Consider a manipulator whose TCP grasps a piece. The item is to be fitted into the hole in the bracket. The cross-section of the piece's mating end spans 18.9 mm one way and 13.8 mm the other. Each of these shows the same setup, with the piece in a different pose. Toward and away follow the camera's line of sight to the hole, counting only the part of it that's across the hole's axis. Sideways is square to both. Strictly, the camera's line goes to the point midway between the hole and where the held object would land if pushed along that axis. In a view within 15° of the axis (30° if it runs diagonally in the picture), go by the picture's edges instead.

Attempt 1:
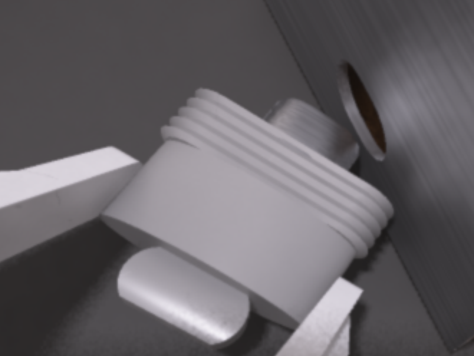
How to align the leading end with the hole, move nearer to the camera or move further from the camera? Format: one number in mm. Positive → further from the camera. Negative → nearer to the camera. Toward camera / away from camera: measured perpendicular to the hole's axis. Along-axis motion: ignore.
-7.9
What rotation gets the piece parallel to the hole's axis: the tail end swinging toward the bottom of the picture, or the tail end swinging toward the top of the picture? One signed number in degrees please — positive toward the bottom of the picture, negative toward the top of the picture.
-30
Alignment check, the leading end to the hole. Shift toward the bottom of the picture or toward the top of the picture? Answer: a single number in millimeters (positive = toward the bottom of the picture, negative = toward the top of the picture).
-0.9
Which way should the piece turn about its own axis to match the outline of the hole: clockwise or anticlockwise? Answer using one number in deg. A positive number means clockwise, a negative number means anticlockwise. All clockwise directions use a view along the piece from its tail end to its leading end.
0
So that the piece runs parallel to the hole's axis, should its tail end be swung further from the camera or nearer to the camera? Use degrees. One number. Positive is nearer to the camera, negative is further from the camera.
-15
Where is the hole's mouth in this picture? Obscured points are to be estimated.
x=360, y=110
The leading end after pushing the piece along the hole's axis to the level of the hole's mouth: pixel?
x=350, y=118

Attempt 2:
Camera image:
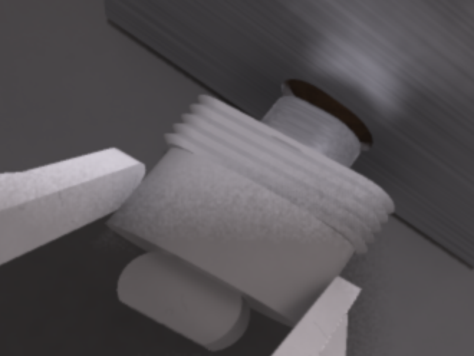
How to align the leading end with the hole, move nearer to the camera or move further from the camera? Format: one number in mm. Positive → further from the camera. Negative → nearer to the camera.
+3.3
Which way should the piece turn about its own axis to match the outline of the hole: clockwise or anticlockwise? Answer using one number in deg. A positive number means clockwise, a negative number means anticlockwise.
+20
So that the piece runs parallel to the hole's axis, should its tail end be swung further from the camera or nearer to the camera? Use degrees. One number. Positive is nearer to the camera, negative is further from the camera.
+5
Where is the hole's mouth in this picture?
x=327, y=116
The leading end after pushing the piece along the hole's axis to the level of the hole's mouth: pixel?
x=332, y=110

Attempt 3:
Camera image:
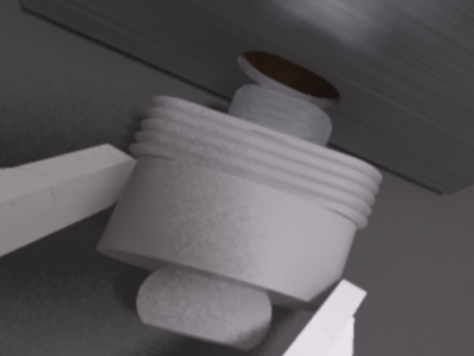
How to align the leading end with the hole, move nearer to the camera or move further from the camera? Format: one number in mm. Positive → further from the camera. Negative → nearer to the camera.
+6.3
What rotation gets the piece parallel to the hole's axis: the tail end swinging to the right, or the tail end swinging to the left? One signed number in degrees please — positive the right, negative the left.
0
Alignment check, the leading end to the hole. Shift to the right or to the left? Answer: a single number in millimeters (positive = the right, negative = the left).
-1.1
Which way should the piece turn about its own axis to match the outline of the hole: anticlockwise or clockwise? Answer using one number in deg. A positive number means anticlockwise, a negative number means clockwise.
-14
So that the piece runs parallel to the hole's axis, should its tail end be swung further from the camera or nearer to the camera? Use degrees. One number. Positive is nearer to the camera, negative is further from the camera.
0
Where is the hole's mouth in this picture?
x=290, y=81
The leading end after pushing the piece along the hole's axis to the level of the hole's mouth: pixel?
x=300, y=70

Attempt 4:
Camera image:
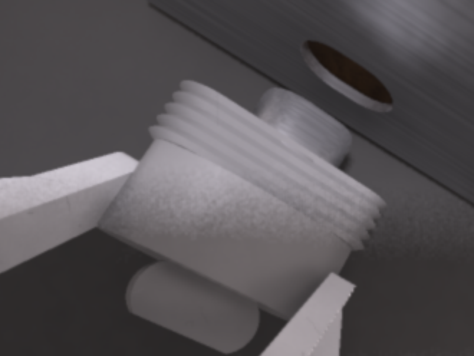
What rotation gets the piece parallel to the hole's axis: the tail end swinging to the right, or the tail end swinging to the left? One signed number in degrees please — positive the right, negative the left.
-5
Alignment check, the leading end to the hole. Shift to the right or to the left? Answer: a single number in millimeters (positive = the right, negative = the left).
+1.1
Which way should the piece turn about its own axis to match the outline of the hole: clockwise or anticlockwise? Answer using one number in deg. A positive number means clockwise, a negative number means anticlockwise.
-21
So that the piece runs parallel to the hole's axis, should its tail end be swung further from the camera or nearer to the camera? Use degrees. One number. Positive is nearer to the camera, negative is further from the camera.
+2
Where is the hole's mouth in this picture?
x=347, y=77
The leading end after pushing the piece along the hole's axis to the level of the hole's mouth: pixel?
x=342, y=75

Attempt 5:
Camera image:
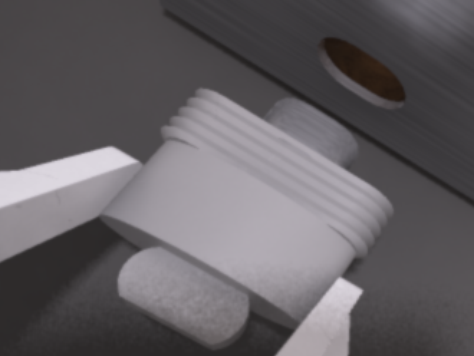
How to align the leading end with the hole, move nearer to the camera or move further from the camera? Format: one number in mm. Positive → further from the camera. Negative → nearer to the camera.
0.0
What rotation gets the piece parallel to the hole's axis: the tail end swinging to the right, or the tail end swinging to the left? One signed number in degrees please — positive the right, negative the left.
0
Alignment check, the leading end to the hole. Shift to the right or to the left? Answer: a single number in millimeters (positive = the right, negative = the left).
0.0
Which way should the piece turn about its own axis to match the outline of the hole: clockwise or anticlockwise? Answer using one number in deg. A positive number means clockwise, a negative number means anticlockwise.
0
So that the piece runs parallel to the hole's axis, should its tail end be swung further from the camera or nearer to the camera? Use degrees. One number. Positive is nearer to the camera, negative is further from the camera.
0
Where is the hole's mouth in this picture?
x=361, y=74
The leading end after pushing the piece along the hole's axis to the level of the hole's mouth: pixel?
x=361, y=74

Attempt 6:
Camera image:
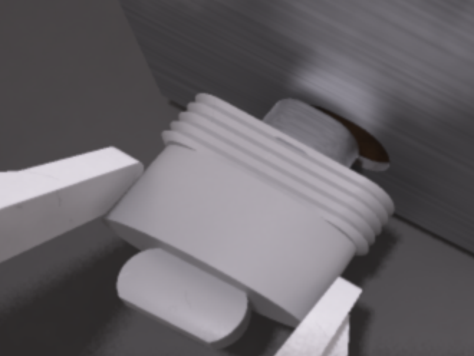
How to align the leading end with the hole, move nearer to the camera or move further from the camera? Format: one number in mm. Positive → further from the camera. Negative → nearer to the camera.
+0.5
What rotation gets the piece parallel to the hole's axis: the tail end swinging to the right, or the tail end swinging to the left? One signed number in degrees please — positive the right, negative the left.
0
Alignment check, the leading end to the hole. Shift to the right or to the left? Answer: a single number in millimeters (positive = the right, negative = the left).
+5.2
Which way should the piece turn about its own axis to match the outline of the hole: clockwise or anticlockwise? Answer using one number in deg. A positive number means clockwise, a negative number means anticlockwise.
-4
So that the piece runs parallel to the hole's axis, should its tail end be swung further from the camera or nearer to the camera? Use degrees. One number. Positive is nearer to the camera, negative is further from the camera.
0
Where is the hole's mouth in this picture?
x=344, y=139
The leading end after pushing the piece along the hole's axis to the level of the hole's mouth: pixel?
x=323, y=123

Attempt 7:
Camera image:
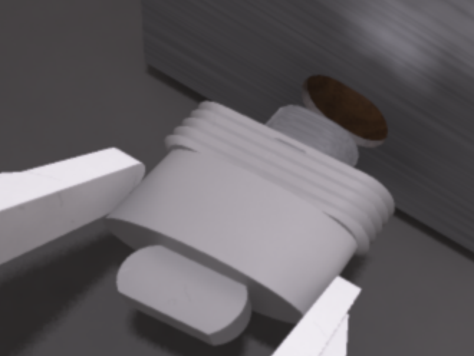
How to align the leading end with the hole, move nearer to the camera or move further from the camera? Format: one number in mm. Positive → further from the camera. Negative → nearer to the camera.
+4.0
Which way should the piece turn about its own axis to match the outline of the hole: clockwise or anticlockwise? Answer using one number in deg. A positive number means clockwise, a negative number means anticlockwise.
+9
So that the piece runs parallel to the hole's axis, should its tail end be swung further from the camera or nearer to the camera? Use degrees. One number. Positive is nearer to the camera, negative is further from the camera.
+5
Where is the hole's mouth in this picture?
x=344, y=112
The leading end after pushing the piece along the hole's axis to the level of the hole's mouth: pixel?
x=349, y=101

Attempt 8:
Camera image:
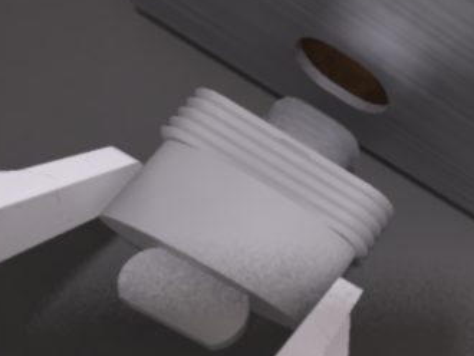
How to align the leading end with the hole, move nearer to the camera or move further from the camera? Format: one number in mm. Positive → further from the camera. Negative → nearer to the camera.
-5.6
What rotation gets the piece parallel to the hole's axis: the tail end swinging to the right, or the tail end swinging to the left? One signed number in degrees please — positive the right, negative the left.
0
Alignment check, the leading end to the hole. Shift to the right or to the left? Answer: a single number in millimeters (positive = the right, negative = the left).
-2.7
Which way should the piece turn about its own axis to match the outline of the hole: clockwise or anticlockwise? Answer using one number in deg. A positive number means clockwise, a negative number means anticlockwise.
0
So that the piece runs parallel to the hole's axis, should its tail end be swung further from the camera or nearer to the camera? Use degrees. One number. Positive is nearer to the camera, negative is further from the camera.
0
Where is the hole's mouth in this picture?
x=341, y=77
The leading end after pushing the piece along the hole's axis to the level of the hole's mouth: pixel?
x=344, y=95
